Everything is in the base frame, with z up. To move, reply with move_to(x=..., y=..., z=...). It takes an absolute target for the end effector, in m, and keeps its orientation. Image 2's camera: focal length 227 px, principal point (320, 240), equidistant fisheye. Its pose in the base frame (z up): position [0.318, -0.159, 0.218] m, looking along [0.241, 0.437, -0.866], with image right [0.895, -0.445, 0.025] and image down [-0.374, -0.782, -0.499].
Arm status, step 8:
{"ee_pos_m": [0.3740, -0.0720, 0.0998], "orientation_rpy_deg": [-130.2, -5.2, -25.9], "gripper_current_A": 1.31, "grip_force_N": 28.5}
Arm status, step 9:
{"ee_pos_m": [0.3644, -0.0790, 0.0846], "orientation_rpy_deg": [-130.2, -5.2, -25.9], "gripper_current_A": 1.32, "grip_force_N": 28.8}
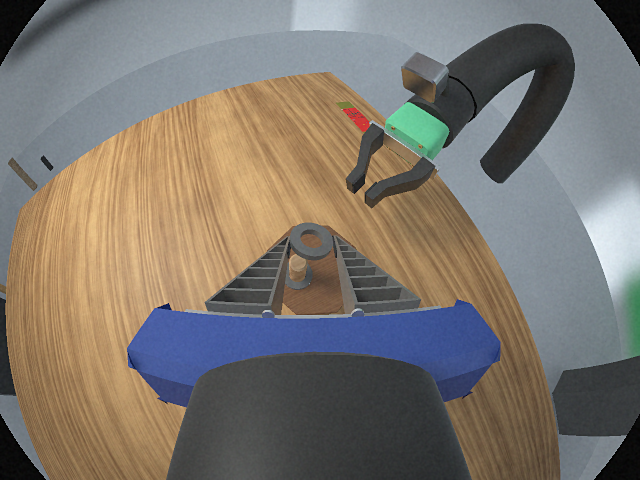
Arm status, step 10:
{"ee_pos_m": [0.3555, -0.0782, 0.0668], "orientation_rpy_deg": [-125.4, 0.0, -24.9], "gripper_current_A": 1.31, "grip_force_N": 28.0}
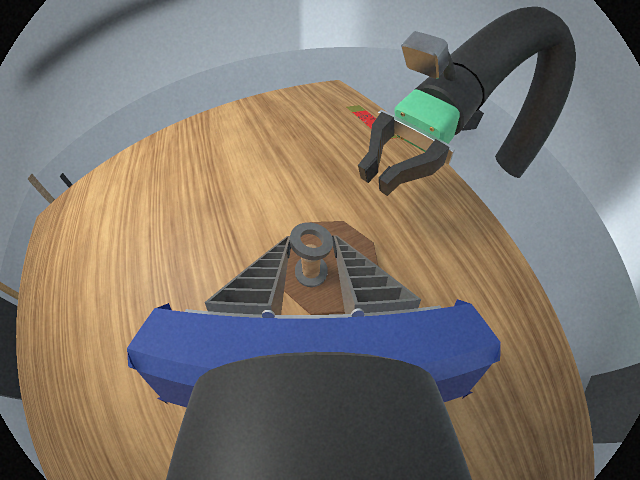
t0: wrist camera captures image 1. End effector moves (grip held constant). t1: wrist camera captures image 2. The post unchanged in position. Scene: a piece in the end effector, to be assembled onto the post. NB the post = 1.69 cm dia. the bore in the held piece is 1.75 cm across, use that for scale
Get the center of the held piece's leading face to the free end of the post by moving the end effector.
move_to(x=0.3560, y=-0.0770, z=0.0488)
